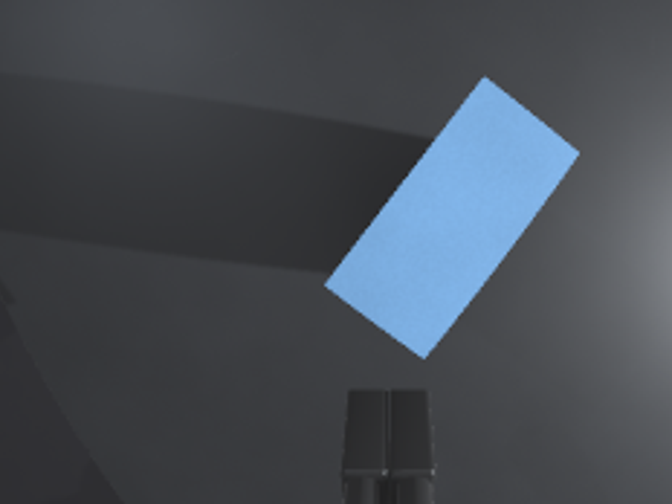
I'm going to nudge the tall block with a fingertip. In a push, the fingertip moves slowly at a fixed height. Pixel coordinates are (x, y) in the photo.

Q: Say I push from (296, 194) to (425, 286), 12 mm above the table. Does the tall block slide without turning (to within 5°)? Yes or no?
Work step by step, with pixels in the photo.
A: In the photo, it goes mostly right.
The center of mass is at (433, 212). Projected to the push's height, it's at (424, 210).
The push's line passes below the center of mass.
Pushing right, below the center of mass, turns it counterclockwise.
Answer: No
